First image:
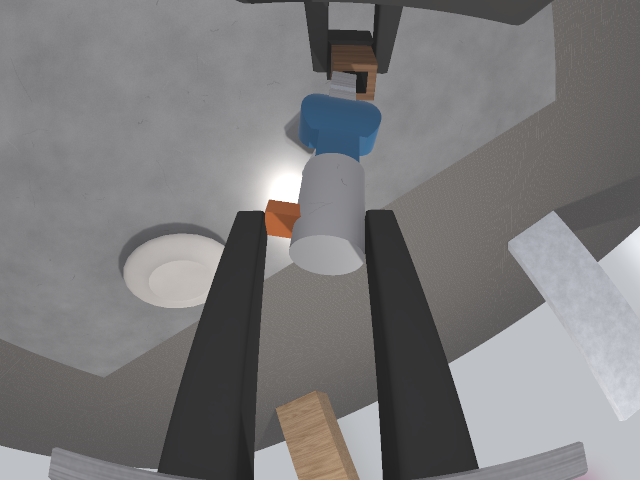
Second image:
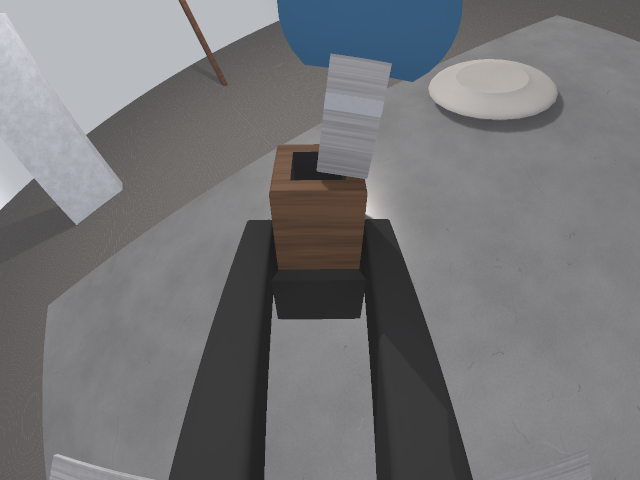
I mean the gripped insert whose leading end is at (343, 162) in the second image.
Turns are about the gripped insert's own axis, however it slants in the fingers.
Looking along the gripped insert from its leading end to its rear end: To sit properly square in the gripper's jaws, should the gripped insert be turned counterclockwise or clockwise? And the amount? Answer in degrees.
Clockwise, 7°

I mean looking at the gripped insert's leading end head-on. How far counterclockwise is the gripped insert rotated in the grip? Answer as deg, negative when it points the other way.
+7

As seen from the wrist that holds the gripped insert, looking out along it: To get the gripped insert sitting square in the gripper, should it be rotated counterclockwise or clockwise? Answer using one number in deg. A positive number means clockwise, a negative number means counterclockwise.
-7

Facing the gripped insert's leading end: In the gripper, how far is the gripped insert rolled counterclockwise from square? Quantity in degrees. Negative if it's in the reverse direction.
+7
